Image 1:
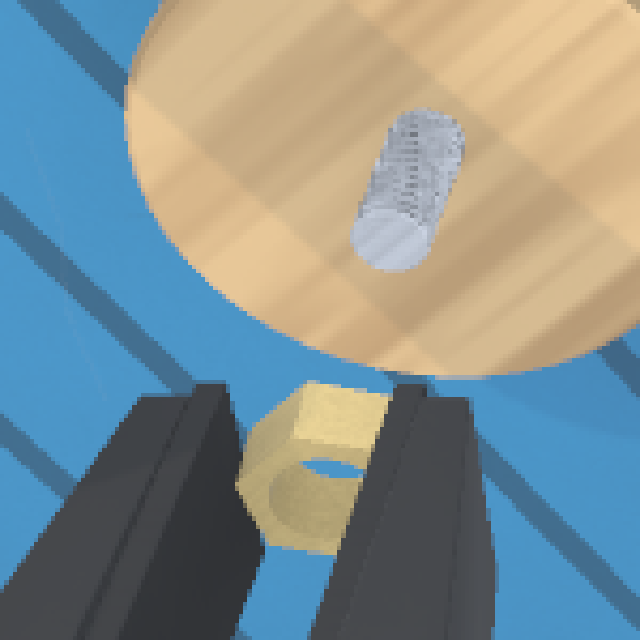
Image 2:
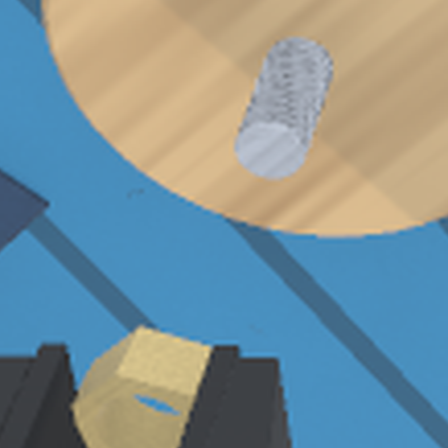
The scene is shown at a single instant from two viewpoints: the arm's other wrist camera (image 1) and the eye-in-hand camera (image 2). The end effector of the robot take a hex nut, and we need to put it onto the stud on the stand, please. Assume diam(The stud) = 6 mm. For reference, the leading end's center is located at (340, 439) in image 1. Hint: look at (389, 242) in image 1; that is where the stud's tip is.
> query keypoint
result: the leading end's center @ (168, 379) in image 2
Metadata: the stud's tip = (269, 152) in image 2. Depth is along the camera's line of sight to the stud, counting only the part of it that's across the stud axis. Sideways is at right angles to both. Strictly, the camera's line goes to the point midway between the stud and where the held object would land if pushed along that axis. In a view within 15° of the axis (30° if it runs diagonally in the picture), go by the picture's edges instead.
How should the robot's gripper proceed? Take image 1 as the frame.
Tilt the hex nut's back end 4° left, pivoting on its leading end. Move the hex nut 1 mm left and 4 mm away from the camera. Then slide it straight on.
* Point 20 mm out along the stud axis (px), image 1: (314, 444)
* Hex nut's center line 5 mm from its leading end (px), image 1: (325, 498)
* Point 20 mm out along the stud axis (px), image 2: (209, 324)
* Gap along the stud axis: 23 mm
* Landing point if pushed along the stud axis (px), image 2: (239, 181)
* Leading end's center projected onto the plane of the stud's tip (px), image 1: (422, 210)
